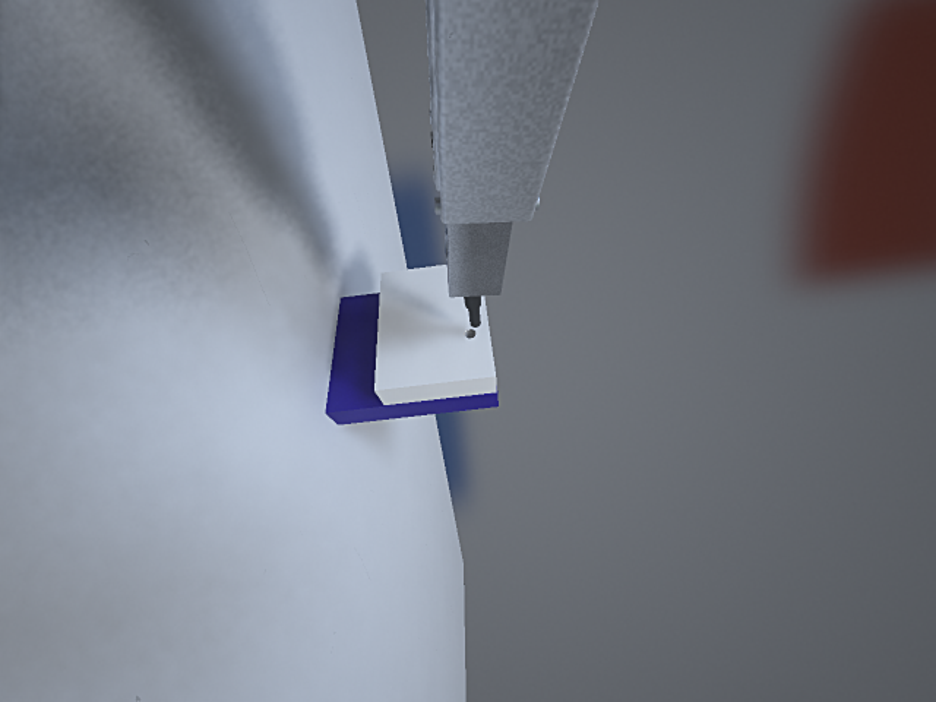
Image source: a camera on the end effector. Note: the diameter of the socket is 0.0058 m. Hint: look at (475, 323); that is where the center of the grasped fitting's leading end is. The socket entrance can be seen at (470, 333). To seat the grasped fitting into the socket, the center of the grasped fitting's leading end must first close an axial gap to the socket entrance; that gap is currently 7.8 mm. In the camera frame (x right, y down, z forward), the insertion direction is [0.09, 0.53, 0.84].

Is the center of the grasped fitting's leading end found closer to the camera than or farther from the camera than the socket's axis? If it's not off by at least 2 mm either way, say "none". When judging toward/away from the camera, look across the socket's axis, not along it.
none
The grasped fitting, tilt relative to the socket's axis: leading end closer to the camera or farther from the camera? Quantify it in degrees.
3° closer
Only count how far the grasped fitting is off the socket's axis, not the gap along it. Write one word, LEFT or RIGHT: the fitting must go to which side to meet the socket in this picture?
LEFT
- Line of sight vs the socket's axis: 35°
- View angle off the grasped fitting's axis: 40°
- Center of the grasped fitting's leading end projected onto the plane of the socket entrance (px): (476, 332)
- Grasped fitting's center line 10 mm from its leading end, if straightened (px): (474, 311)
